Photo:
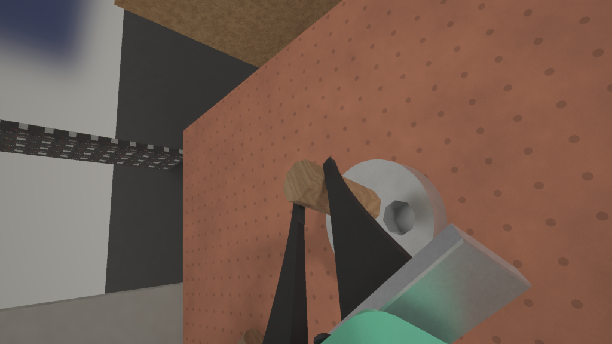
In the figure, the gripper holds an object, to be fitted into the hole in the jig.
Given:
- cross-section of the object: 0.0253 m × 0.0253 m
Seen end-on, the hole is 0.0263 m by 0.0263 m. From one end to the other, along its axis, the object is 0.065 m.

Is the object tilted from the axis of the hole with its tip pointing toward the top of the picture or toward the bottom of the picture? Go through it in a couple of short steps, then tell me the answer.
Tip at [365, 207]
50 mm back along its center line: [314, 187]
If it were straight, that would be at [318, 205]
The difference has a component of 18.0 px toward the top of the picture
At about 1.62 px/mm, that's 18.0 / 1.62 = 11.1 mm
Its rear end leans asin(11.1 / 50) = 13° that way, so its tip points toward the bottom of the picture
Answer: Down
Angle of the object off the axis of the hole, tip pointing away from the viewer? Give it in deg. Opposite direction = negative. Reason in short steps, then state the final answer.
Tip at [365, 207]
50 mm back along its center line: [314, 187]
If it were straight, that would be at [318, 205]
The difference has a component of 6.2 px away from the viewer
At about 1.19 px/mm, that's 6.2 / 1.19 = 5.2 mm
Its rear end leans asin(5.2 / 50) = 6° that way, so its tip points toward the viewer
Answer: -6
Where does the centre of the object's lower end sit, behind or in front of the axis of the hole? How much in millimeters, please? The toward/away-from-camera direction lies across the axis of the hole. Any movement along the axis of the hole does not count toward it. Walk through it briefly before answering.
Tip at [365, 207], hole at [398, 217]
Gap along the axis ≈ 39.0 mm
Pushed straight in, it lands at [392, 209]
Its miss has a component of 5.6 px away from the viewer
Scale that way ≈ 1.14 px/mm
Offset = 5.6 / 1.14 = 4.9 mm
Answer: 4.9 mm behind
